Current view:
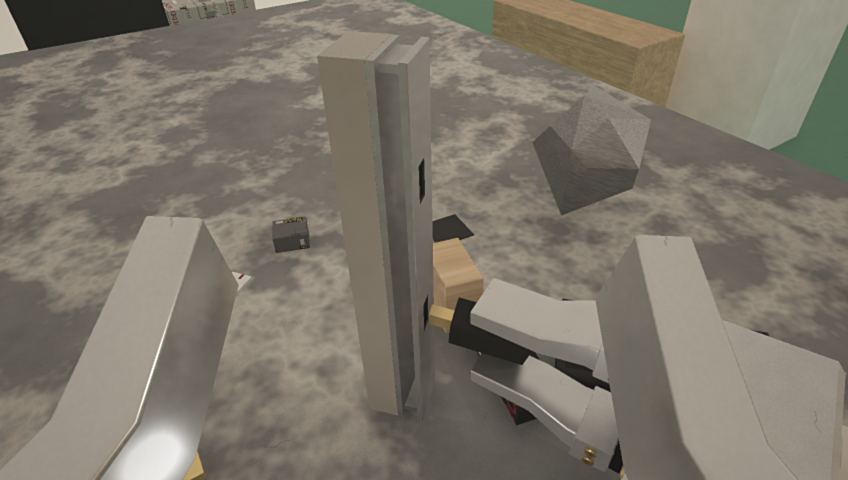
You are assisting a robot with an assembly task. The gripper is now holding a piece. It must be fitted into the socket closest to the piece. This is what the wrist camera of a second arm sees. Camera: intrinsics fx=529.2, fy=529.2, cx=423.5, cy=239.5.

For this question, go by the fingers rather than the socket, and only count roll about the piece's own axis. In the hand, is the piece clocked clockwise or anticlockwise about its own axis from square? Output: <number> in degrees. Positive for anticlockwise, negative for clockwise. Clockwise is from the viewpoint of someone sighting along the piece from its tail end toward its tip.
19

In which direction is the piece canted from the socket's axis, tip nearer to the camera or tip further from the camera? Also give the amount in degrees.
nearer, 6°

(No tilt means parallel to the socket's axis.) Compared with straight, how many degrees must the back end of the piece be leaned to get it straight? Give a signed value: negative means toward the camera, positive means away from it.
-6°

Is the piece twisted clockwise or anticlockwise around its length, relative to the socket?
anticlockwise

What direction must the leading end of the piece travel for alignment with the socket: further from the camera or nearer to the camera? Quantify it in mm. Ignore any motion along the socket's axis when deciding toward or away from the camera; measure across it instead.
Hard to tell from this view: probably between 4.0 mm nearer and 6.0 mm further. A closer look or another angle would help.

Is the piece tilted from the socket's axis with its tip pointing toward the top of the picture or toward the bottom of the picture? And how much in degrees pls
up, 5°

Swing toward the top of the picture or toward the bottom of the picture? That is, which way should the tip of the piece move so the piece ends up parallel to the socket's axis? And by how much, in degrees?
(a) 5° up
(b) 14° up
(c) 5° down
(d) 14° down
c

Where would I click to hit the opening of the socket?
x=426, y=312

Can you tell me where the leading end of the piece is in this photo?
x=430, y=314

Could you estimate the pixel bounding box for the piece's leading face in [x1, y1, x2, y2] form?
[428, 304, 432, 323]

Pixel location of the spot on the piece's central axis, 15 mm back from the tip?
x=461, y=323

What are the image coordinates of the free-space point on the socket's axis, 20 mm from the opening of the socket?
x=467, y=320

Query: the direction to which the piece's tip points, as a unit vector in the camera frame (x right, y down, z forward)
[-0.95, -0.26, 0.14]

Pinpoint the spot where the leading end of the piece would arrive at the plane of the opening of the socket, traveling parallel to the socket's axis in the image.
x=425, y=313

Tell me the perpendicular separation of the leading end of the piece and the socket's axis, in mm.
2.1 mm
